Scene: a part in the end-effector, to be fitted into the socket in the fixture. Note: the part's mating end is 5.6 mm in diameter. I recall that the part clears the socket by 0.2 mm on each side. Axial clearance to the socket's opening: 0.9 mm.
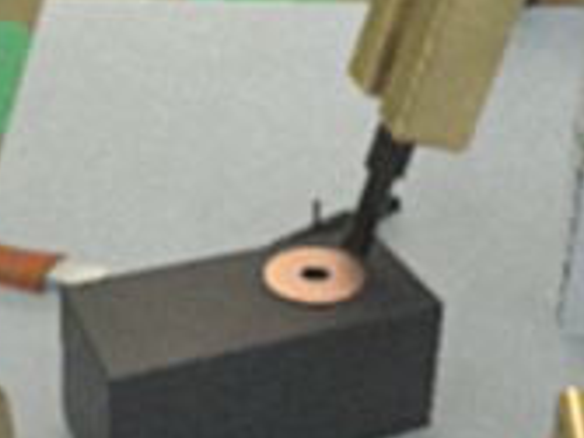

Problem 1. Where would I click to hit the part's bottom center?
(354, 249)
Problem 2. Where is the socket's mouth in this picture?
(315, 274)
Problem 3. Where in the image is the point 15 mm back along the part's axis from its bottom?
(380, 179)
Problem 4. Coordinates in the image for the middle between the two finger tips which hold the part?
(401, 114)
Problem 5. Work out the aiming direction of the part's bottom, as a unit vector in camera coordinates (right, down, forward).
[-0.34, 0.91, 0.25]
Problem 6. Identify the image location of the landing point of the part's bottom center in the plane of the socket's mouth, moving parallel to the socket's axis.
(354, 253)
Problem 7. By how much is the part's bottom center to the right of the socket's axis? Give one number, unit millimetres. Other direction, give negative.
7.1
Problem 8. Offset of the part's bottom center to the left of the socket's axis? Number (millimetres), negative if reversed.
-7.1
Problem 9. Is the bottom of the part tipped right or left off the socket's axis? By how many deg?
left, 15°
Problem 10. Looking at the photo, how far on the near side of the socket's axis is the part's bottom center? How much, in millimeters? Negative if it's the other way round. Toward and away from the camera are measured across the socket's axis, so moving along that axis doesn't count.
-8.5
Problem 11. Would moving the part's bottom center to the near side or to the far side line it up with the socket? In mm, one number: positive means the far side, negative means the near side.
-8.5
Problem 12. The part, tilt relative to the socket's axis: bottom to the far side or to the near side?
near side
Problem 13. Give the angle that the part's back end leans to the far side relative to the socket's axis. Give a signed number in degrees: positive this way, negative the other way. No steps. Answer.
6
